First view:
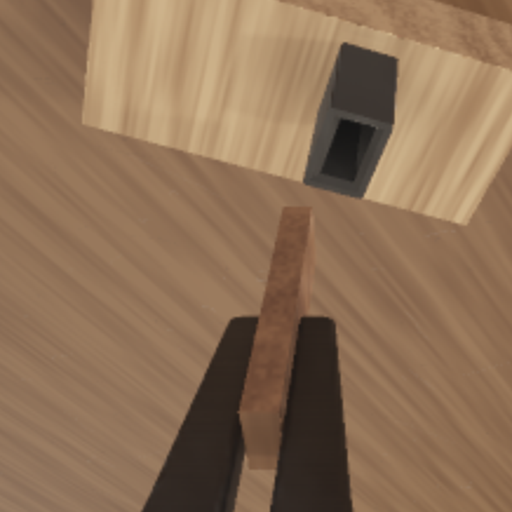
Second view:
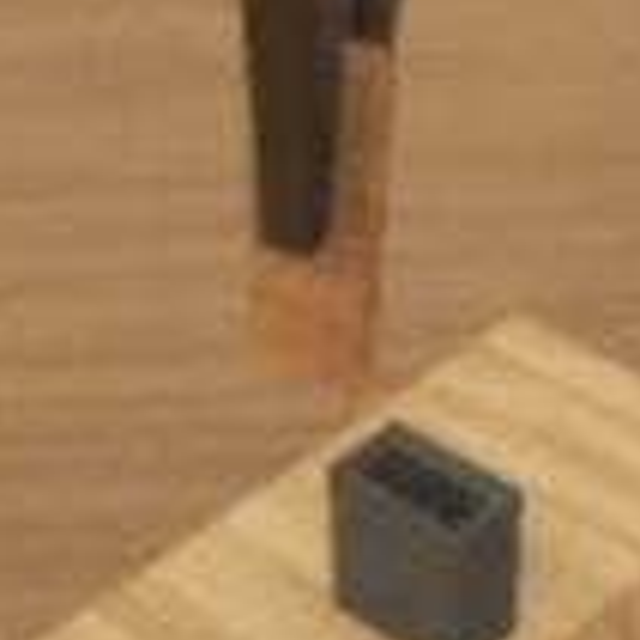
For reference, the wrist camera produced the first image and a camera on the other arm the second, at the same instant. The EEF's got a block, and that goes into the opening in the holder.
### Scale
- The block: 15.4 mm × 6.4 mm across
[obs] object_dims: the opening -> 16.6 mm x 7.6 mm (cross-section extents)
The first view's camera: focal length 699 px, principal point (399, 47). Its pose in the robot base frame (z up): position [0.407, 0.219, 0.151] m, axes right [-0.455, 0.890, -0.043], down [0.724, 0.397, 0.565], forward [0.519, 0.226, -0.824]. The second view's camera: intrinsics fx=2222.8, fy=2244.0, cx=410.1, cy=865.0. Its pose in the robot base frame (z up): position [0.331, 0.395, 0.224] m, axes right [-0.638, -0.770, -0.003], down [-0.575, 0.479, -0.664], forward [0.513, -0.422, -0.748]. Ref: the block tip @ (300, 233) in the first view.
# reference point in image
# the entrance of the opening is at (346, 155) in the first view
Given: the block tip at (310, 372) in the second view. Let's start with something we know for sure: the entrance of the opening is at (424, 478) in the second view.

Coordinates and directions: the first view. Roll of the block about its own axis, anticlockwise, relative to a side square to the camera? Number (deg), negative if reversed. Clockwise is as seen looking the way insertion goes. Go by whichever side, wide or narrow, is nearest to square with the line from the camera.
11
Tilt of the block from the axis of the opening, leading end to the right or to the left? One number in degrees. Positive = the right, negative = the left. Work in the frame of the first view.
-1
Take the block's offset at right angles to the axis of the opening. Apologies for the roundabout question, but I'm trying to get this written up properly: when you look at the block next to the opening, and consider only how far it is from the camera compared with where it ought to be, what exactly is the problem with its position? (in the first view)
It's too far from the camera
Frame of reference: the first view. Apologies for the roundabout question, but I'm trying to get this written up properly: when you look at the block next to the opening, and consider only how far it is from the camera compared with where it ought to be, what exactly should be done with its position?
Move it closer to the camera
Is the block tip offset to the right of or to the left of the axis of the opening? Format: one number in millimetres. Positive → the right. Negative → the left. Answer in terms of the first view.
-6.9
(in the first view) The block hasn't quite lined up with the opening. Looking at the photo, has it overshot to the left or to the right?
It has overshot to the left.
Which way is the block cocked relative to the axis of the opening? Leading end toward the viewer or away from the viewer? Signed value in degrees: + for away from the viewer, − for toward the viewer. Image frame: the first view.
6
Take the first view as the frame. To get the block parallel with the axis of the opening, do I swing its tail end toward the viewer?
No
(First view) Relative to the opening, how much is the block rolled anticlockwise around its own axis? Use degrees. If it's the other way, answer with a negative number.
19
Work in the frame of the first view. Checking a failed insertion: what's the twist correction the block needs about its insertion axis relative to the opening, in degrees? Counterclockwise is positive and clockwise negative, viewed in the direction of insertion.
-19°
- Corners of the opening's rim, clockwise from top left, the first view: (339, 122), (375, 132), (352, 187), (318, 178)
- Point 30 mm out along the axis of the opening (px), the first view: (328, 276)
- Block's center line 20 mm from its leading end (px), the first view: (287, 305)
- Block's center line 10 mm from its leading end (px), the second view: (313, 311)
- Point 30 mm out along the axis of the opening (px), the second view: (425, 274)
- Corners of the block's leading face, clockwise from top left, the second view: (268, 339), (373, 376), (353, 405), (247, 367)
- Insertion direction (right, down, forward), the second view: [0.00, 0.66, 0.75]
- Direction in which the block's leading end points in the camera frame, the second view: [-0.07, 0.60, 0.80]
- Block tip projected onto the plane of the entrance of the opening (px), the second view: (311, 390)
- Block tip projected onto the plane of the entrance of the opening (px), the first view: (302, 223)
